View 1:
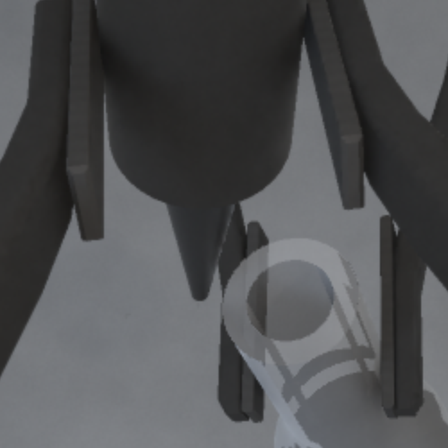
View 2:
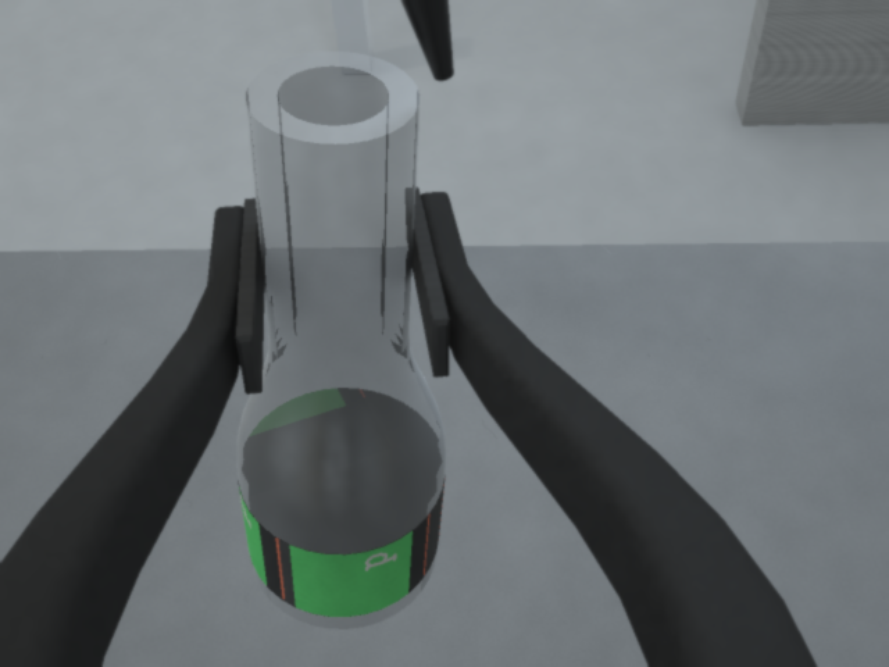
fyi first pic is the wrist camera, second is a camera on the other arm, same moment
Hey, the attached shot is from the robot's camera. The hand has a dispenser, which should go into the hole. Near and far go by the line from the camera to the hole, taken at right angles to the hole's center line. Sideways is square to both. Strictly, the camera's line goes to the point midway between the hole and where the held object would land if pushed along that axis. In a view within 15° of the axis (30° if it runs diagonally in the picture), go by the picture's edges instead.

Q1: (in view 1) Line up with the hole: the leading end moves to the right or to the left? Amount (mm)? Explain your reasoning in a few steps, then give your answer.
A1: Leading end at (199, 293), hole at (290, 300)
Gap along the axis ≈ 2.5 mm
Pushed straight in, it lands at (205, 301)
Its miss has a component of 74.6 px to the left
Scale that way ≈ 7.63 px/mm
Offset = 74.6 / 7.63 = 9.8 mm
So: Right, 9.8 mm
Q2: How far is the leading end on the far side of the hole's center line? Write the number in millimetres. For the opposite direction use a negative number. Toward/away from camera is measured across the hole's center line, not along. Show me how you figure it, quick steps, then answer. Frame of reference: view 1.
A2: View 1: leading end at (199, 293), hole at (290, 300)
View 2: leading end at (443, 74), hole at (333, 94)
Let g be the gap along the axis, d the offset away from view 1's camera, and s the offset to the right in view 1
s ≈ -9.8 mm
In view 1 it looks 6.1 mm out along the axis: 0.47 g + 0.88 d + 0.06 s = 6.1
In view 2 it looks 2.1 mm out along the axis: 0.86 g - 0.44 d - 0.28 s = 2.1
Solving: g = 2.5 mm, d = 6.3 mm
So: 6.3
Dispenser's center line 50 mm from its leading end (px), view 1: (201, 44)
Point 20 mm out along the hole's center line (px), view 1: (253, 228)
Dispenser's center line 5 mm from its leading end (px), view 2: (433, 34)
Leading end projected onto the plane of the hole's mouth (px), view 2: (442, 95)
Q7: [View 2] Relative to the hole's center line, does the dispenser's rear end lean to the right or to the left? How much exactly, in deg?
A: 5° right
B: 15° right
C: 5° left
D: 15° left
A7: D
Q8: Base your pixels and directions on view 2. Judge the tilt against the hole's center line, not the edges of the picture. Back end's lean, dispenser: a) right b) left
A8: b
